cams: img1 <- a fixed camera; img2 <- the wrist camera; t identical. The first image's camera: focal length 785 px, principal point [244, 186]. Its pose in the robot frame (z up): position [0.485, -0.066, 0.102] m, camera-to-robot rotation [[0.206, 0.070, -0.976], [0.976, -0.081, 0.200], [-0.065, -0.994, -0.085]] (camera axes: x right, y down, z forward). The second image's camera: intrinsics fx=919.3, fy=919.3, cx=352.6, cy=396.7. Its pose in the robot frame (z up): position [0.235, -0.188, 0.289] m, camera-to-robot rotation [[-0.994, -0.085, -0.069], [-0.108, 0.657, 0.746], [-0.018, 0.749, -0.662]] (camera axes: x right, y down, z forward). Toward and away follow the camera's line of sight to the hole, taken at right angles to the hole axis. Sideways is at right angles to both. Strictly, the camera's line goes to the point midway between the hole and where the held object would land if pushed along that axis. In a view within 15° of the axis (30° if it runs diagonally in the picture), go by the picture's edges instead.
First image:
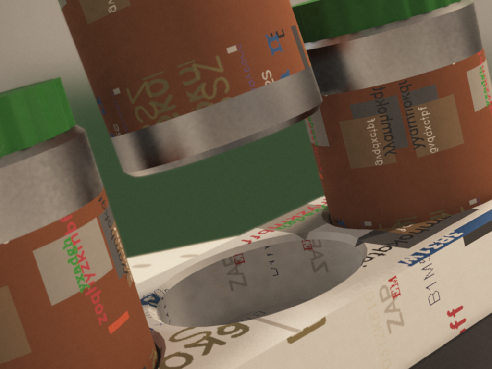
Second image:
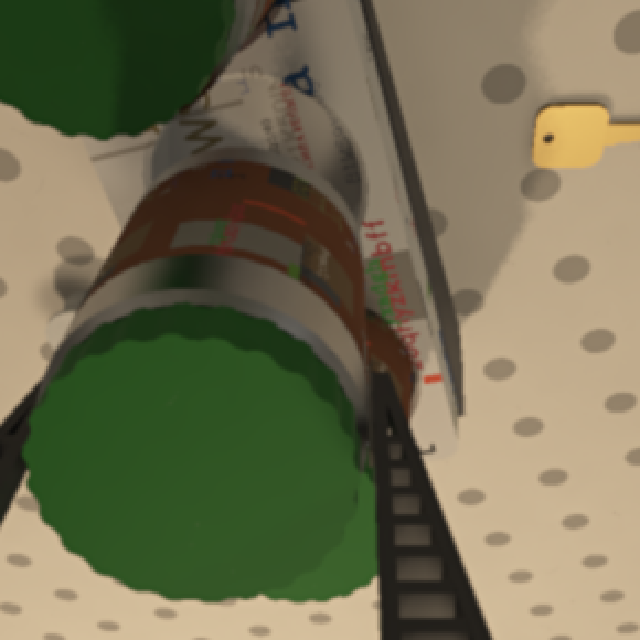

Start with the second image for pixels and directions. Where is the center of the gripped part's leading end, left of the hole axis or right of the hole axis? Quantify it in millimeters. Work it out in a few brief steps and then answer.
Leading end at [246, 260], hole at [255, 189]
Gap along the axis ≈ 41.8 mm
Pushed straight in, it lands at [270, 199]
Its miss has a component of 18.6 px right
Scale that way ≈ 3.3 px/mm
Offset = 18.6 / 3.3 = 5.6 mm
Answer: right, 5.6 mm

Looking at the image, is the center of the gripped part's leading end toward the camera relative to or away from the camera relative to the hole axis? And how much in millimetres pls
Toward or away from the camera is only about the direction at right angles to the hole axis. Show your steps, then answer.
The second image: leading end at [246, 260], hole at [255, 189]
The first image: leading end at [225, 141], hole at [256, 274]
Let g be the gap along the axis, d the offset away from the second image's camera, and s the offset to the right in the second image
s ≈ 5.6 mm
In the second image it looks 18.3 mm out along the axis: 0.42 g + 0.91 d - 0.02 s = 18.3
In the first image it looks 41.3 mm out along the axis: 0.95 g - 0.05 d + 0.32 s = 41.3
Solving: g = 41.6 mm, d = 1.0 mm
Answer: away, 1.0 mm

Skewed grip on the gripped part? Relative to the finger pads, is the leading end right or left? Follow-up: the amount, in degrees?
0 deg

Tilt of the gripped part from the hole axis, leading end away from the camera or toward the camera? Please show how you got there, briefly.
Leading end at [246, 260]
50 mm back along its center line: [224, 351]
If it were straight, that would be at [207, 359]
The difference has a component of 13.9 px toward the camera
At about 3.63 px/mm, that's 13.9 / 3.63 = 3.8 mm
Its tail end leans asin(3.8 / 50) = 4° that way, so its leading end points away from the camera
Answer: away

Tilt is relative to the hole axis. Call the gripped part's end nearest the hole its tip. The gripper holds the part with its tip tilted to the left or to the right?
The tip is tilted to the left.
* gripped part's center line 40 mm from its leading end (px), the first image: [179, 14]
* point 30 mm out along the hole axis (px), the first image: [230, 183]
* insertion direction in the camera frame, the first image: [0.27, 0.94, 0.22]
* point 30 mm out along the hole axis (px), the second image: [236, 230]
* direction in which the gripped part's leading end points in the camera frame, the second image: [0.00, -0.53, 0.85]
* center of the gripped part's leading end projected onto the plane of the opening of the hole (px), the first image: [260, 267]

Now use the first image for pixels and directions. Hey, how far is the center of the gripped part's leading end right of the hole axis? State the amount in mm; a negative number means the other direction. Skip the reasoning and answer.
+1.9

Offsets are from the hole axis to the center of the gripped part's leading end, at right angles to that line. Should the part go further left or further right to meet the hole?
left
